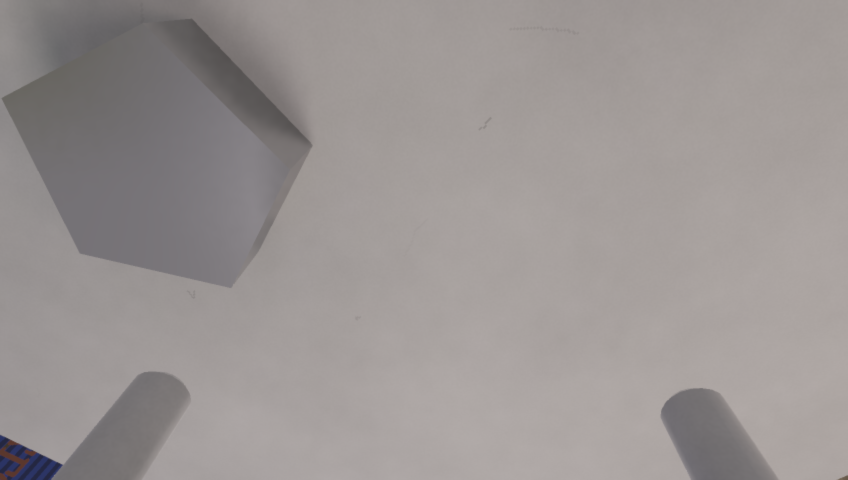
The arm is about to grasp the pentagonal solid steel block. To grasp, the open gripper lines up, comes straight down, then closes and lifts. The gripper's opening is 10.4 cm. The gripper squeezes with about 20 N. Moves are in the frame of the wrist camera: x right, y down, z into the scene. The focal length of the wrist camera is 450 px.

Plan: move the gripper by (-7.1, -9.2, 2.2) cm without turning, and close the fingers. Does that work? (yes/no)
no

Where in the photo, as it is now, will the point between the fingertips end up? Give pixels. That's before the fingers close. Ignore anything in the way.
(159, 31)

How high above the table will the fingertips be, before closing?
1.1 cm
